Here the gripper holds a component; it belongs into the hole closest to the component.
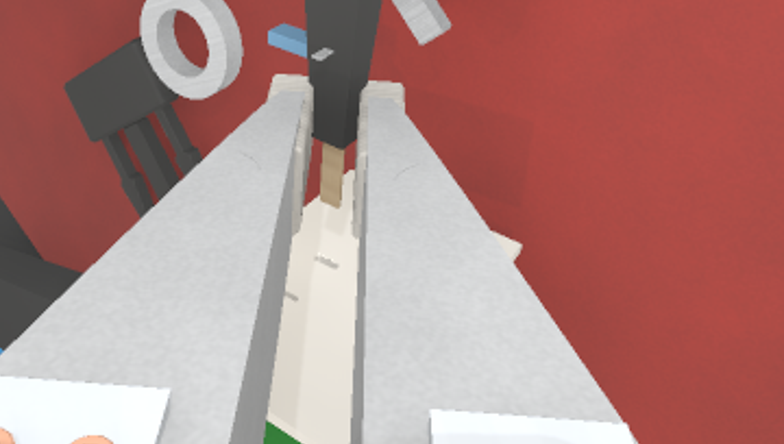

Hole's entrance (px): (326, 261)
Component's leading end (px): (330, 203)
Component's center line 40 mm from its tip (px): (342, 11)
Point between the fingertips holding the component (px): (336, 116)
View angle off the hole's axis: 50 degrees
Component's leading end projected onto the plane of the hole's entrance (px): (326, 262)
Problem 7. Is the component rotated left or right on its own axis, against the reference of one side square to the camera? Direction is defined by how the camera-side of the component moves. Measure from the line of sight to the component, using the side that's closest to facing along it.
Left
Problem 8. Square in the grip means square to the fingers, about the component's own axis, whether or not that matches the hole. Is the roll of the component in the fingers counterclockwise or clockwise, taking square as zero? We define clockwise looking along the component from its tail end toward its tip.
Clockwise
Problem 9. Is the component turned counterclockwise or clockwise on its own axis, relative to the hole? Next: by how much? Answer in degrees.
Unclear from this view: somewhere between 22 degrees clockwise and 11 degrees counterclockwise. A closer look or another angle would help.
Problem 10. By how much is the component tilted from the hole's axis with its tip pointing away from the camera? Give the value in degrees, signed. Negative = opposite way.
0
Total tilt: 0 degrees
